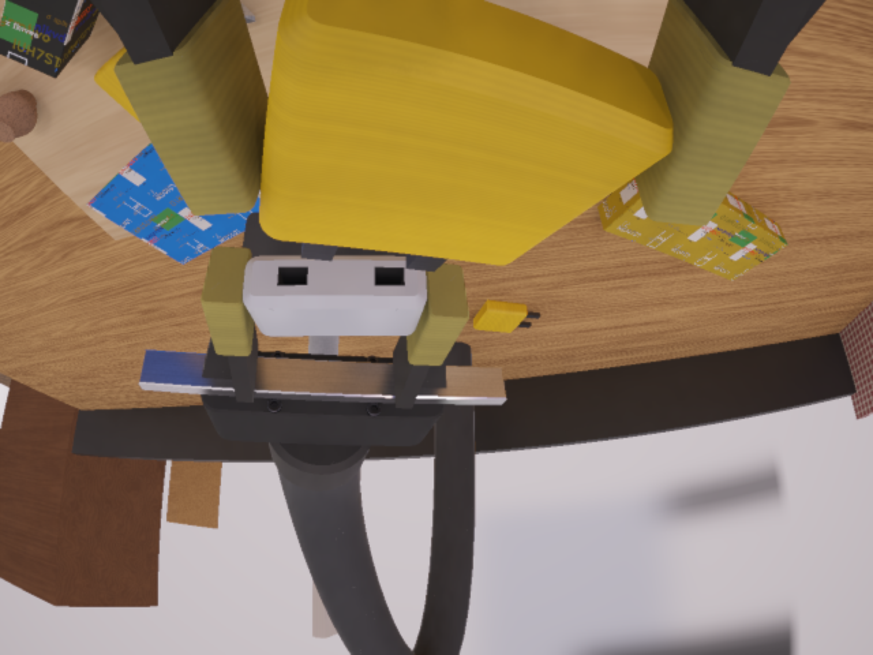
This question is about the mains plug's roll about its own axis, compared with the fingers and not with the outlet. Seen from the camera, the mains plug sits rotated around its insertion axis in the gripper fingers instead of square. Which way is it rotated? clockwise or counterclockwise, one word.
counterclockwise

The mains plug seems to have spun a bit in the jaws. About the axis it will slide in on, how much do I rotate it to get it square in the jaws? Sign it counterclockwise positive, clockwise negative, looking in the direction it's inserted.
-3°

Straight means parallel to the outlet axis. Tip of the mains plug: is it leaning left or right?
Left.

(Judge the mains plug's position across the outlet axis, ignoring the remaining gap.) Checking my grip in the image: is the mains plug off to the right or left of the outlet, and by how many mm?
Right, 6.1 mm

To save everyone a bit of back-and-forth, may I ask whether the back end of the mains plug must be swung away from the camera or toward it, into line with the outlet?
Away

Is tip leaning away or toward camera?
away
